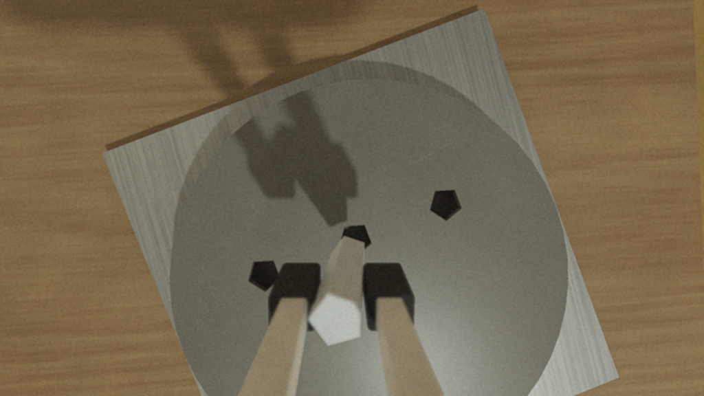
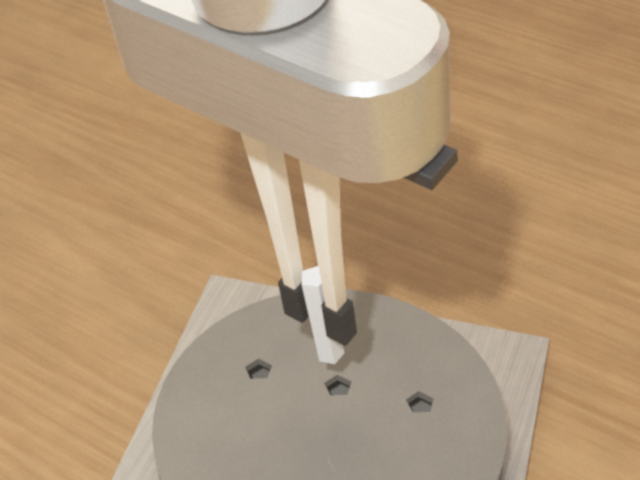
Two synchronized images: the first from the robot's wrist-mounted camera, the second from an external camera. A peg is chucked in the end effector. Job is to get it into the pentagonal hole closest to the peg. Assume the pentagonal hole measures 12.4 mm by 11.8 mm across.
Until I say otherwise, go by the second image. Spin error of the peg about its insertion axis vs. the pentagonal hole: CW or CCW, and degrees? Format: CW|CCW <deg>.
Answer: CW 21
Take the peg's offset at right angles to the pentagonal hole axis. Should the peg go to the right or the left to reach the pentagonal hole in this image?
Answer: The right
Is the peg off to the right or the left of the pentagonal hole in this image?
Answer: The left
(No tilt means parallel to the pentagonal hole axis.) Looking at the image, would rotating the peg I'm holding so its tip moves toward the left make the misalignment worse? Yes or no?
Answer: No
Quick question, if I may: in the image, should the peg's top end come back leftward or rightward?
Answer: It should come back 7° rightward.
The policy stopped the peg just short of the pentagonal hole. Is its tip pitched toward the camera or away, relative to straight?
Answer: Its tip is pitched away from the camera.
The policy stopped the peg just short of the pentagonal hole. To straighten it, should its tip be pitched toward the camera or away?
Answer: Its tip should be pitched toward the camera.
